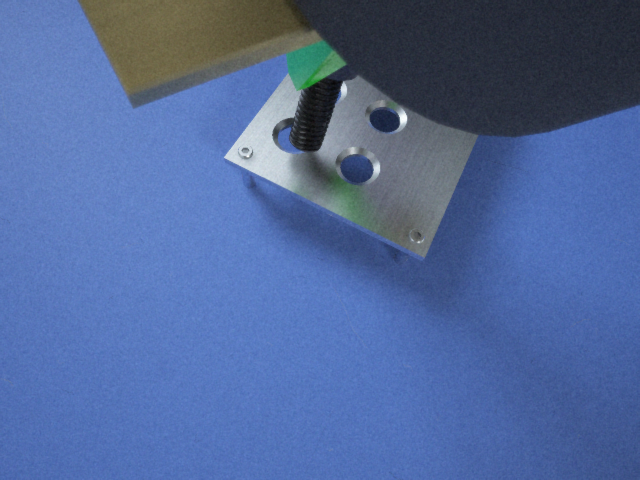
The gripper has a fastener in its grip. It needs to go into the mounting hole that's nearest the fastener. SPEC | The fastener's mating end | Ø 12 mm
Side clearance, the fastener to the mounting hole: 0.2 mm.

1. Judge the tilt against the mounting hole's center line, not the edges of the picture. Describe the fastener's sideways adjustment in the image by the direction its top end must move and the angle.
Left, 10.3°
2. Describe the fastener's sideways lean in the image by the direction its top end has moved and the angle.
Right, 10.3°
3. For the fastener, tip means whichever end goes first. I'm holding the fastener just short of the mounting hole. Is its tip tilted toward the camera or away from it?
Toward the camera.
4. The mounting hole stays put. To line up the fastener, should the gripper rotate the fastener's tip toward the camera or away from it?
Rotate the tip 18.1° away from the camera.
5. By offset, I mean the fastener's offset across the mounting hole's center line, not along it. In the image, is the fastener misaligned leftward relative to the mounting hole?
No
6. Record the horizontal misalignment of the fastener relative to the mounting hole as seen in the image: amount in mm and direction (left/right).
3.9 mm right
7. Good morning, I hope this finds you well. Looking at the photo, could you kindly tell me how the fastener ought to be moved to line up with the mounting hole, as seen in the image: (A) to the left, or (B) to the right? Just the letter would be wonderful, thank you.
A
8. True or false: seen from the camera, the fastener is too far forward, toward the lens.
True
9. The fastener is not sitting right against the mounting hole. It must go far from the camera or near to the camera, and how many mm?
Far from the camera, by 7.2 mm.
